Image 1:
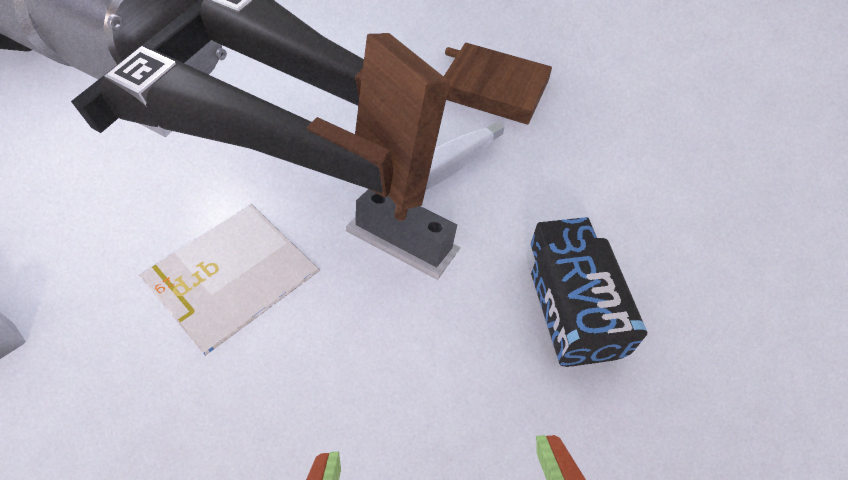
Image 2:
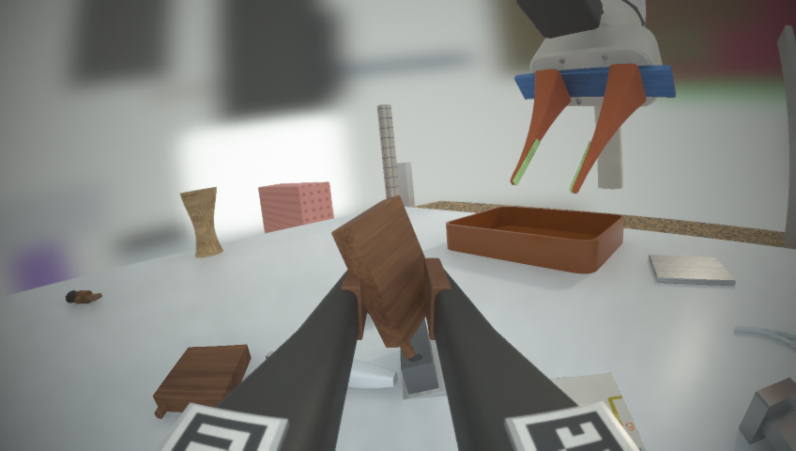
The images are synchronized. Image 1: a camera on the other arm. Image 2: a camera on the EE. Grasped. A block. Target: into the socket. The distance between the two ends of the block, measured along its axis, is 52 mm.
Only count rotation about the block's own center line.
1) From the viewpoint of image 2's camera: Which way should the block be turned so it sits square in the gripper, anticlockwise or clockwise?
Anticlockwise
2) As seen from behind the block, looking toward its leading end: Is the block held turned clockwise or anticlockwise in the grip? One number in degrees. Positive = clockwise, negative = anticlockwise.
28
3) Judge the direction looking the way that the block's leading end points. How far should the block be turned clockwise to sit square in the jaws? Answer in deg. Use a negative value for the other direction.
-28
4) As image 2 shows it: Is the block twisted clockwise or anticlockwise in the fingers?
Clockwise
